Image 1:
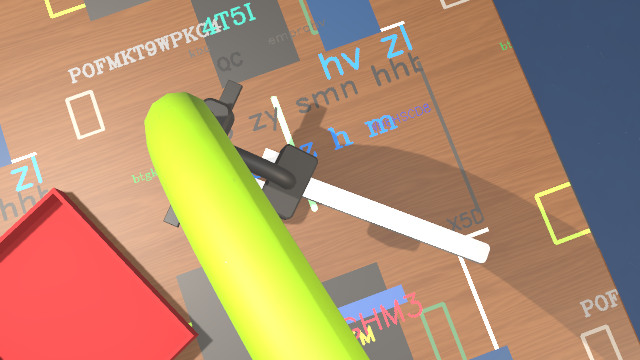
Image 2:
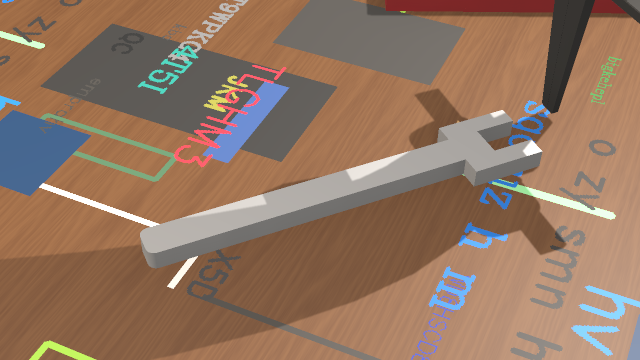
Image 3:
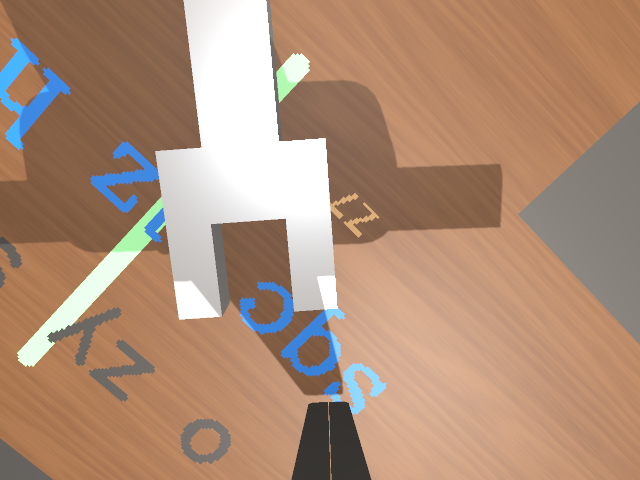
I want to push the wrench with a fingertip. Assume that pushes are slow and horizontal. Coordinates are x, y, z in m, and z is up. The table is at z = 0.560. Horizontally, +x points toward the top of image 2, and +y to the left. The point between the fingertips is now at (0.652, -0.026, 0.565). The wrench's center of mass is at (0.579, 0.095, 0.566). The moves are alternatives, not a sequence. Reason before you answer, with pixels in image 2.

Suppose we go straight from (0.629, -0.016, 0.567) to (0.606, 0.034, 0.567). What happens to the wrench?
Center of mass: (362, 184)
Path: (540, 130) to (464, 153)
The line of the push goes through the center of mass.
That leaves almost no lever to turn it.
Answer: It slides along with almost no turn.

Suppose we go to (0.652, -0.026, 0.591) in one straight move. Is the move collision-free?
Path of the gripper's tip: (549, 108) to (556, 75)
Height above the table: 0.005 m to 0.031 m
Nothing is in the way.
Answer: Yes

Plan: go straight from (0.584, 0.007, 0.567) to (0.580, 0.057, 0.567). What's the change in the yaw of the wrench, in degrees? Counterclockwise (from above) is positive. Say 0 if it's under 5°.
Center of mass: (362, 184)
Path: (515, 178) to (429, 181)
Looking along the push, its line passes 0.001 m left of the center of mass.
That leaves almost no lever to turn it.
Answer: 0

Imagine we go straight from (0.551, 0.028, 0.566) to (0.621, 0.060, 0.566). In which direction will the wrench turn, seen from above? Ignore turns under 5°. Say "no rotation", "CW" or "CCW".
Center of mass: (362, 184)
Path: (485, 218) to (418, 138)
Looking along the push, its line passes 0.050 m right of the center of mass.
Pushing on the right turns it counterclockwise.
Answer: CCW

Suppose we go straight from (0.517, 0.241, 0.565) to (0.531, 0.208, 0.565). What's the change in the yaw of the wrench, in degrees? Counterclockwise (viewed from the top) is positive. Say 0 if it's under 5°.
Center of mass: (362, 184)
Path: (90, 262) to (157, 243)
The line of the push goes through the center of mass.
That leaves almost no lever to turn it.
Answer: 0
